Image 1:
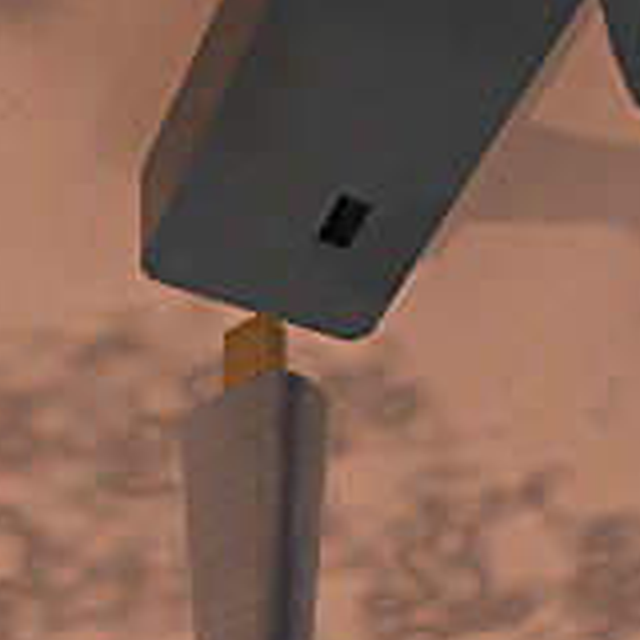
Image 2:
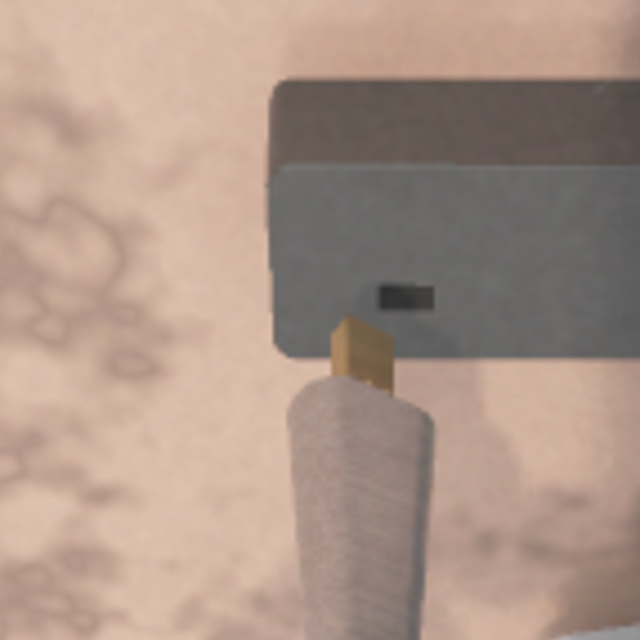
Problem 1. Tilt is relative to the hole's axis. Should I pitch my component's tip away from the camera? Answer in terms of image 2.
No.

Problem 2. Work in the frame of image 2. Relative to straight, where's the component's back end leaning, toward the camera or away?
It's leaning toward the camera.

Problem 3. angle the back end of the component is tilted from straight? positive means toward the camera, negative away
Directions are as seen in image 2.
+2.2°

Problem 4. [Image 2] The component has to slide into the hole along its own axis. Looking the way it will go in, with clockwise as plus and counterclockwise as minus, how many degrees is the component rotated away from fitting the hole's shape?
+31.3°

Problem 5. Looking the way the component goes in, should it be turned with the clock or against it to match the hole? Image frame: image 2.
Against it

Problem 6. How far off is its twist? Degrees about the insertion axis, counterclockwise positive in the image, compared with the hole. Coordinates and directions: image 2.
-31.3

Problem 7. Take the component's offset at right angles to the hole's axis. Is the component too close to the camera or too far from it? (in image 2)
Too close

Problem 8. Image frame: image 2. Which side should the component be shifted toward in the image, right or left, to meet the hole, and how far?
Right, 4.1 mm

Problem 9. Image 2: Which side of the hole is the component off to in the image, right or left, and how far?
Left, 4.1 mm
